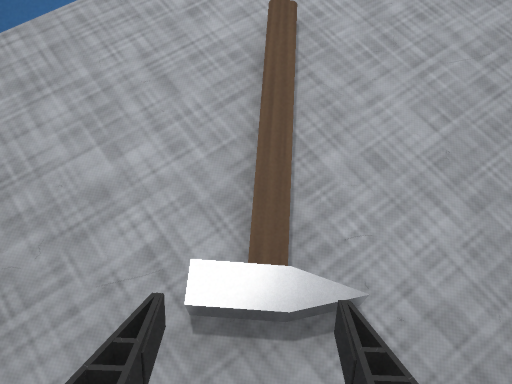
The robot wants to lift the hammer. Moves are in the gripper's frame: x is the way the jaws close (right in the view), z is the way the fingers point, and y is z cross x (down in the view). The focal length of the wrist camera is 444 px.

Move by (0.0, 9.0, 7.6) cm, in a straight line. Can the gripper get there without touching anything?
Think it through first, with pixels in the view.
Path of the gripper's tip: (250, 313) to (248, 357)
Height above the table: 11.4 cm to -0.4 cm
After 10.9 cm, a finger hits the table at (193, 362).
Answer: No.

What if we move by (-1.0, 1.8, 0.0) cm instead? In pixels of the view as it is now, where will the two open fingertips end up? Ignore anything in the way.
(141, 347) and (305, 353)

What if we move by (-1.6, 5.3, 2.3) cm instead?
(144, 372) and (280, 377)
